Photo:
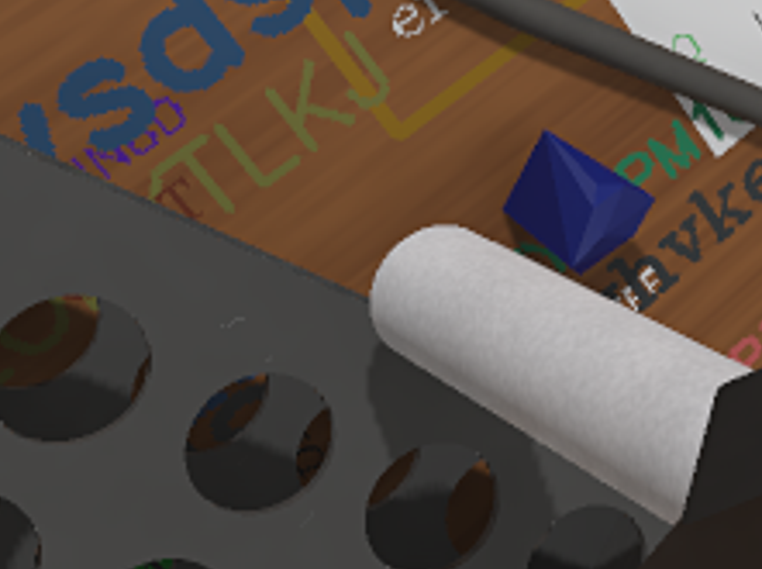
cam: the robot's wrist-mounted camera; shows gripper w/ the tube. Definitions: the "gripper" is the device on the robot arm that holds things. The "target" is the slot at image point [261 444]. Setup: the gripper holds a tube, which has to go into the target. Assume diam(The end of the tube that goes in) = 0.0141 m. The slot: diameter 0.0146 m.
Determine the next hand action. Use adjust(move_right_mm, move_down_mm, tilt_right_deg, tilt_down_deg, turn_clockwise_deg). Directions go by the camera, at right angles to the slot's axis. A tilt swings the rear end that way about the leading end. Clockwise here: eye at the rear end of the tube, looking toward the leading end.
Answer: adjust(-15.1, 15.5, -7, -6, 0)

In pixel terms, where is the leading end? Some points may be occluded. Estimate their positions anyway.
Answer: (432, 289)

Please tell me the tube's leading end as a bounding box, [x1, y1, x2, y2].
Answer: [372, 229, 489, 348]

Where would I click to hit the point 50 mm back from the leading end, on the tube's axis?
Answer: (700, 439)

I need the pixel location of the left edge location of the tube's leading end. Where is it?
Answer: (372, 299)

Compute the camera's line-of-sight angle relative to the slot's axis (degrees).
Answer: 20°

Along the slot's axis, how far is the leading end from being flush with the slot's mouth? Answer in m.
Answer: 0.0082 m

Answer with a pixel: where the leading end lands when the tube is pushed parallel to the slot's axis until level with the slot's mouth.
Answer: (407, 277)

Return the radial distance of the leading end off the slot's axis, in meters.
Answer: 0.0217 m

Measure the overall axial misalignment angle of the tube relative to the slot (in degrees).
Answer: 10°
